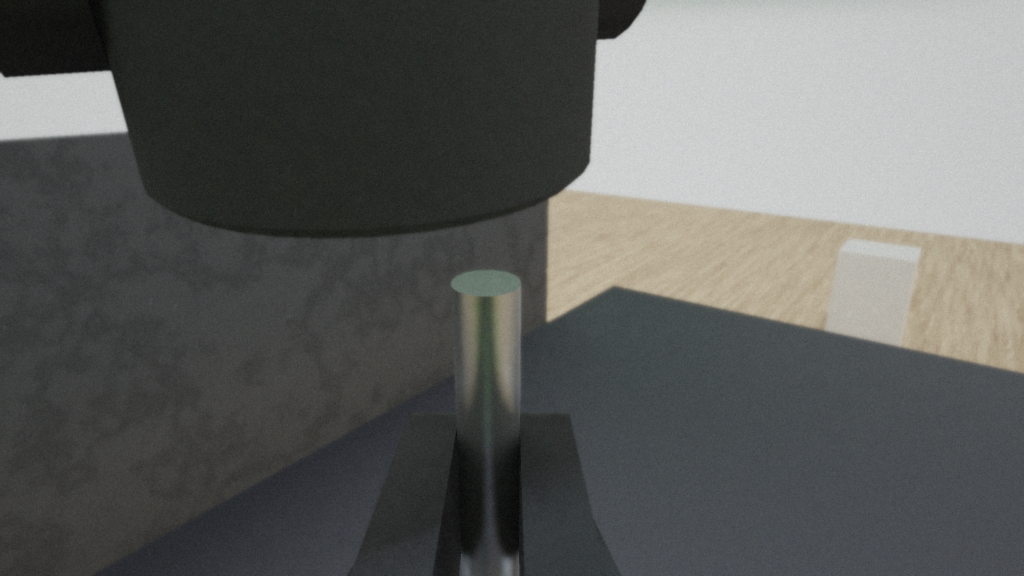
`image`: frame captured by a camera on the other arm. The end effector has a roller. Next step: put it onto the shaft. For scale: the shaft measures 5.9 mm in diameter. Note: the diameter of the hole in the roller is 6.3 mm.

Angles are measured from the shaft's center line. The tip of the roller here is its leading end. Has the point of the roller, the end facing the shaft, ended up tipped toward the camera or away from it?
Away from it
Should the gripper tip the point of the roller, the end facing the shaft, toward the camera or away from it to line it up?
Toward the camera
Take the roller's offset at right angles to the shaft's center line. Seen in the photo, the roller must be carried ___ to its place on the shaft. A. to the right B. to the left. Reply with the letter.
A
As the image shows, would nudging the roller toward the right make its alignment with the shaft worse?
No
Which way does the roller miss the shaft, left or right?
left
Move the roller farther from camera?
Yes
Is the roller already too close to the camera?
Yes
